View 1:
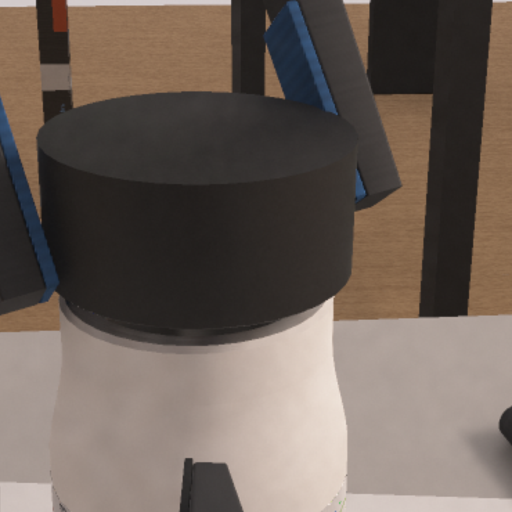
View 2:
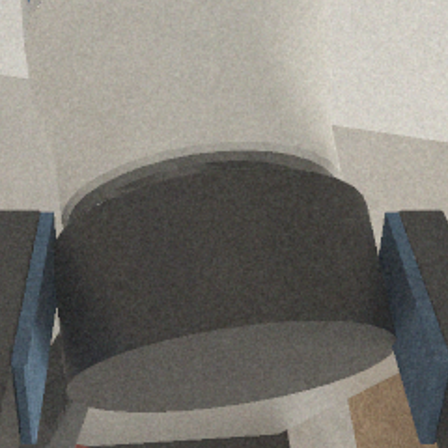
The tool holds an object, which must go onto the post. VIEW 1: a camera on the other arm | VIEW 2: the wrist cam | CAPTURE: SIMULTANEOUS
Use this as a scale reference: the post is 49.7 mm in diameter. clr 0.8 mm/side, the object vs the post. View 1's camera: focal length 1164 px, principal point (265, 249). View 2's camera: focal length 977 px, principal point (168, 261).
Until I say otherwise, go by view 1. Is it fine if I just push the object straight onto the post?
Yes. It's lined up and straight, so guide it straight on.
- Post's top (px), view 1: (197, 286)
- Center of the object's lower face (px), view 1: (199, 262)
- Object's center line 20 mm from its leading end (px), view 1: (198, 156)
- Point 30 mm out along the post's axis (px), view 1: (194, 126)
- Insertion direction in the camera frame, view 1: [-0.01, 0.93, 0.38]
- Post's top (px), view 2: (203, 213)
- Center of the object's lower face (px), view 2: (209, 237)
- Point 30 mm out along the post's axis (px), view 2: (228, 379)
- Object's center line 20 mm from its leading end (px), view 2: (227, 347)
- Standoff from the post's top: 4.6 mm
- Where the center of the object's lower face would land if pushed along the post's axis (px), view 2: (206, 213)
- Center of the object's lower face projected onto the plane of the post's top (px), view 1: (199, 285)
